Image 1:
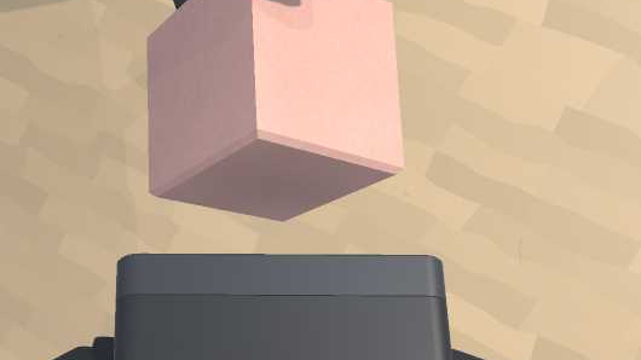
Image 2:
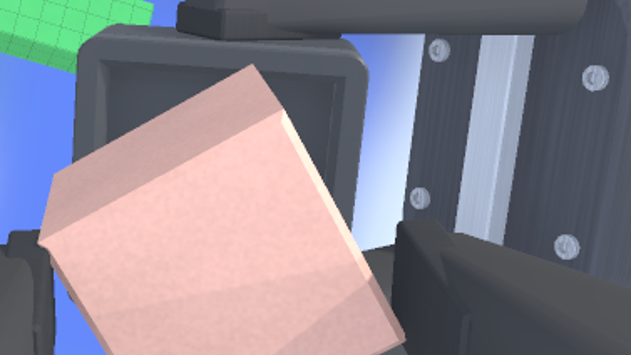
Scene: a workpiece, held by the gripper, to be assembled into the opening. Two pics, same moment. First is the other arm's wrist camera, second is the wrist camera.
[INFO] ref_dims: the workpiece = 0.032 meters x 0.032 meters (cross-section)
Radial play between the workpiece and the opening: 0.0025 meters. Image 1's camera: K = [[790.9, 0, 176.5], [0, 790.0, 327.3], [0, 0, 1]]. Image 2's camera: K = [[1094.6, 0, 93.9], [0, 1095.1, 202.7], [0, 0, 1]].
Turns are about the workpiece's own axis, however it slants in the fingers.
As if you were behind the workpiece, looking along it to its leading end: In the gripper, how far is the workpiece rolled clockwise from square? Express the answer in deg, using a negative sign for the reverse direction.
-28.4

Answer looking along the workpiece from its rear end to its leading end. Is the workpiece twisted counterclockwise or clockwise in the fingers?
counterclockwise
